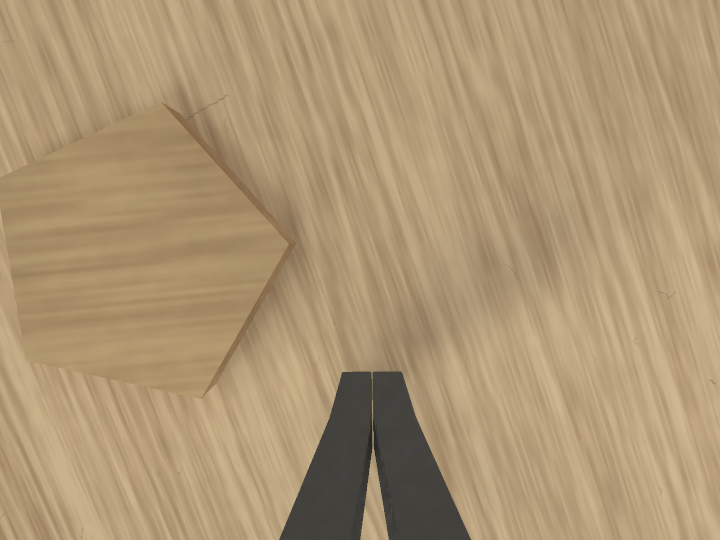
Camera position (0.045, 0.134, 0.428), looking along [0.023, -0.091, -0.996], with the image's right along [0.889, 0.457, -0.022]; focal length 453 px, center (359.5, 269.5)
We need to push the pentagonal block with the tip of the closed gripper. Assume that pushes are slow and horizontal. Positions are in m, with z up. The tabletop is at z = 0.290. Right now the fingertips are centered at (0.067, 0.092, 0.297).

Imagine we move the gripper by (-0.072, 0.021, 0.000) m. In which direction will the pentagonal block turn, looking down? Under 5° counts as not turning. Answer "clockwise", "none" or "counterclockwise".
counterclockwise

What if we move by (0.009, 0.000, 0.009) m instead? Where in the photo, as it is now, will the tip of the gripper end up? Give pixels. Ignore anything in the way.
(402, 411)

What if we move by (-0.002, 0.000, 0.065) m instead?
(363, 527)

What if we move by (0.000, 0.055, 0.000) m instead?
(459, 221)
